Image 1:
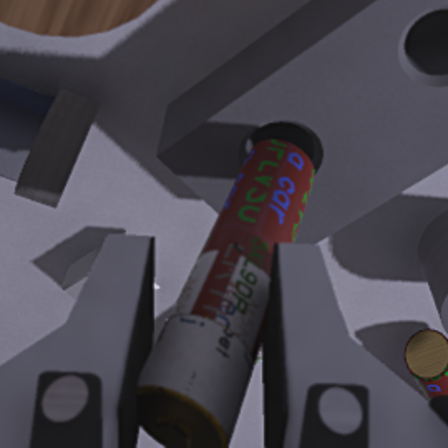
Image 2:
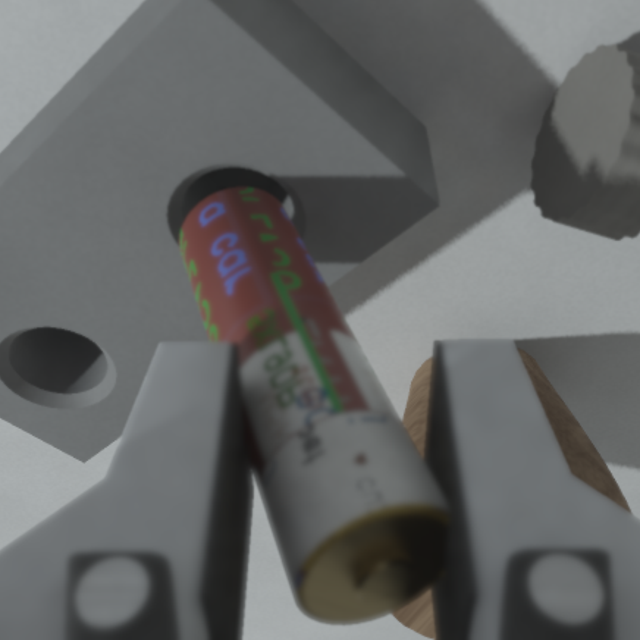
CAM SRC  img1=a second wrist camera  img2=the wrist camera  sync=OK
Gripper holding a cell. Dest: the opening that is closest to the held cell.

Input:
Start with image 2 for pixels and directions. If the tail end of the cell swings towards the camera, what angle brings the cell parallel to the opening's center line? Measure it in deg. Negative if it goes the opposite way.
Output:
-8

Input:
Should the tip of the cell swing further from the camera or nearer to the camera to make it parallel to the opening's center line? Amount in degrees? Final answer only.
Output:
nearer, 8 deg

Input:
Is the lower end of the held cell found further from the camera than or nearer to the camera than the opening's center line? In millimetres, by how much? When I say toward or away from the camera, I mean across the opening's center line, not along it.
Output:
nearer, 0.2 mm

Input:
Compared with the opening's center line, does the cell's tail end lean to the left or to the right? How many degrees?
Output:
right, 18 deg

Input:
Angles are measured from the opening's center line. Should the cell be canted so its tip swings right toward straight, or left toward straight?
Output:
Right
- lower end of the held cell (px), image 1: (281, 166)
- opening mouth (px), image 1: (280, 155)
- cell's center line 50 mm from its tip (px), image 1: (176, 426)
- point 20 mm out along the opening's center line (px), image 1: (287, 228)
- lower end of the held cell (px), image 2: (234, 234)
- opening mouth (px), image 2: (236, 220)
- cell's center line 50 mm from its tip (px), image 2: (380, 570)
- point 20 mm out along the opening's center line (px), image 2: (221, 331)
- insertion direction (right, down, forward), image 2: [0.00, -0.60, 0.80]
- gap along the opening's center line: 3.1 mm
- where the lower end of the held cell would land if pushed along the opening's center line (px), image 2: (236, 219)
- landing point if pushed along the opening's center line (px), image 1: (280, 156)
